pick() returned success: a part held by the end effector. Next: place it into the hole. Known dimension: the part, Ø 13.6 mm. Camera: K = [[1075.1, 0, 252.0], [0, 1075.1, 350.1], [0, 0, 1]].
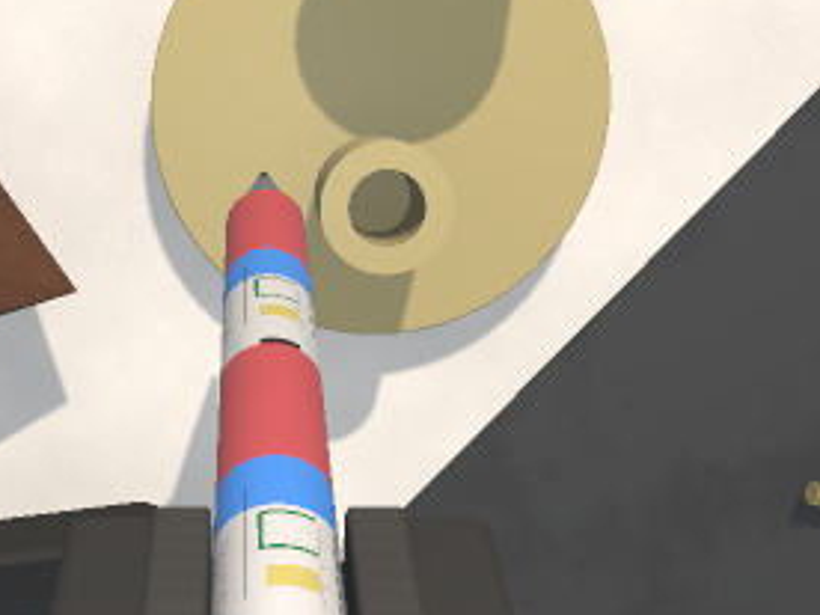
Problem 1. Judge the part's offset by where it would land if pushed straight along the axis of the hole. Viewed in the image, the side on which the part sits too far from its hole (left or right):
Left
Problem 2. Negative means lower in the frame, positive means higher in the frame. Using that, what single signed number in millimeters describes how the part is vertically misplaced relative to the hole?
+6.7 mm
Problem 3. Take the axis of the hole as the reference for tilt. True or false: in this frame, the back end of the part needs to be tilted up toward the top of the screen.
True
